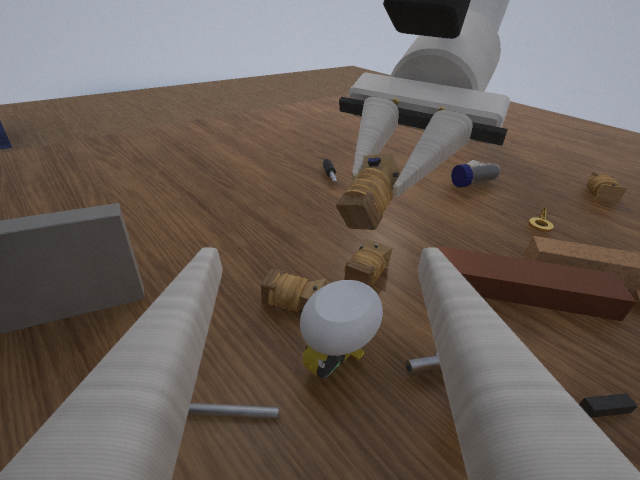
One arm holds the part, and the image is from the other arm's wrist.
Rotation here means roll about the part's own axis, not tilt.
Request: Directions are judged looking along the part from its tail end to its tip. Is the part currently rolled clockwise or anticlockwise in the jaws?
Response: clockwise

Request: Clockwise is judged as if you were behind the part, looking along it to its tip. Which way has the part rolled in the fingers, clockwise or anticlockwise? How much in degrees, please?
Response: clockwise, 22 degrees

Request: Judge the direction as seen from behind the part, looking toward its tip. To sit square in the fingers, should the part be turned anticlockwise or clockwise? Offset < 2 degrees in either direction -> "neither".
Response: anticlockwise

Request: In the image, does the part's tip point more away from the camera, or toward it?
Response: toward

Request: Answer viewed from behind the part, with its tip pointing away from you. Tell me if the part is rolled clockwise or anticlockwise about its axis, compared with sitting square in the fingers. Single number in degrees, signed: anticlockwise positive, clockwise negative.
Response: -22
